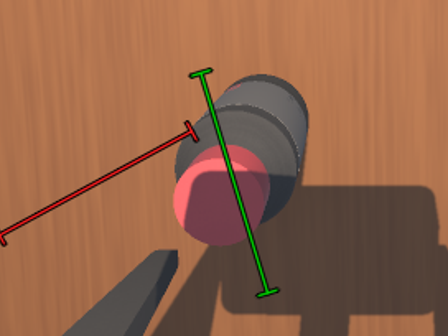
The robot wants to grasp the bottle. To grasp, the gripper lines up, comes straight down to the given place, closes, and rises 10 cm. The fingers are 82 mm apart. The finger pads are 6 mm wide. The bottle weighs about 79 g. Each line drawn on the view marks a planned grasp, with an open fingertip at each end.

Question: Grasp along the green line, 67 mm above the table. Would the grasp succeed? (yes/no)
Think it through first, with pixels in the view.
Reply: Open fingertips: [200, 73] and [267, 292]
Way in: clear.
The fingers overlap it by 23 mm from their tips.
Width at the pads: 37 mm
Once gripped, the pads press on it about 35° from head-on.
Weight: about 79 g
Center of mass: [247, 148], 1 mm horizontally from the middle of where it's gripped
The pads can hold that.
Answer: yes
